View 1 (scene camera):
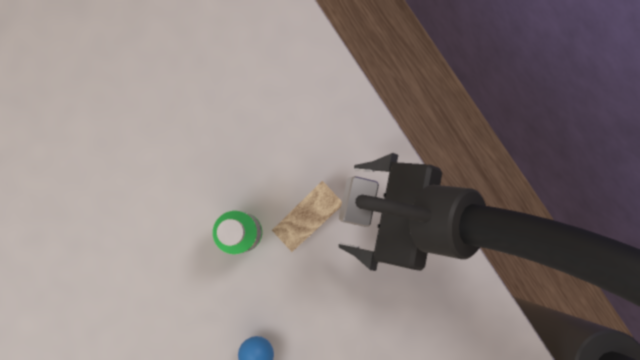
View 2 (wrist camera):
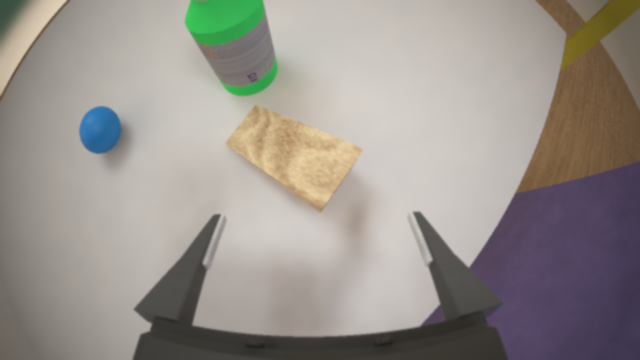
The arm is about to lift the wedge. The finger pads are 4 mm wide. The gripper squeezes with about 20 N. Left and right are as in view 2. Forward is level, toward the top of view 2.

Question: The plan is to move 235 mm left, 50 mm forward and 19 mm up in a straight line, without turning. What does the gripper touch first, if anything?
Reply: Nothing
